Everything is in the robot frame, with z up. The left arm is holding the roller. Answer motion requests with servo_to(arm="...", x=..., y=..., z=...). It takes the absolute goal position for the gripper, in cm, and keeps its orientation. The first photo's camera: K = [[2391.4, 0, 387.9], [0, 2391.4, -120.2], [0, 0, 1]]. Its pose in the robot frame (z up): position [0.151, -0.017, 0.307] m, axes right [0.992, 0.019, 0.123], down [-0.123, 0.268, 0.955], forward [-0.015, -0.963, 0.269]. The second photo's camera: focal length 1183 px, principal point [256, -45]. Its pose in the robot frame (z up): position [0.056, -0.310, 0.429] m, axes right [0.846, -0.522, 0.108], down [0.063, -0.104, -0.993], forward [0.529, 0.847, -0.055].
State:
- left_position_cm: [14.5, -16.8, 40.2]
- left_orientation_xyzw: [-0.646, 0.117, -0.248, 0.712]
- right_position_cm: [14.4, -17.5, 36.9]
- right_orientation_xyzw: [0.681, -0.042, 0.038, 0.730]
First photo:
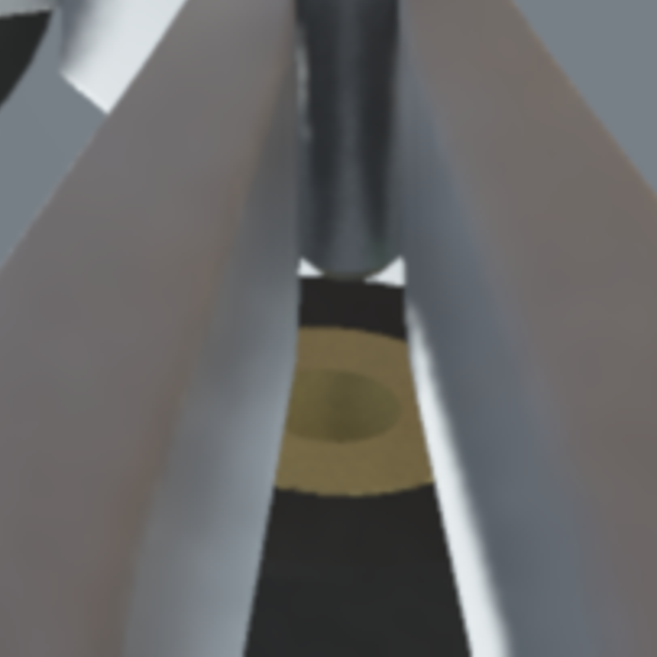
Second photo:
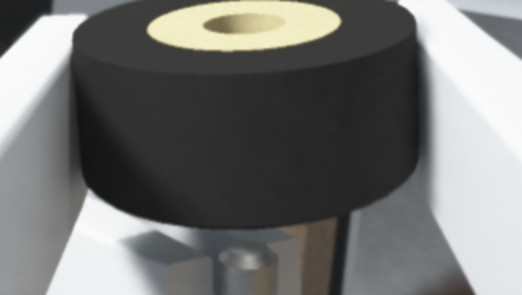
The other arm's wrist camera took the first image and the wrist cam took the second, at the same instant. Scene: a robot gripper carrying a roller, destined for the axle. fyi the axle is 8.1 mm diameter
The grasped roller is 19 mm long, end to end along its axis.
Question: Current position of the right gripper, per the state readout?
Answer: [14.4, -17.5, 36.9]
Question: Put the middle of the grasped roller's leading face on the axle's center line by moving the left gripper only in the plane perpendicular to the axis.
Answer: servo_to(arm="left", x=14.7, y=-16.5, z=40.2)
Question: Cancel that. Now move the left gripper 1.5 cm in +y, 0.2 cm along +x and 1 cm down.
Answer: servo_to(arm="left", x=14.7, y=-15.3, z=39.2)
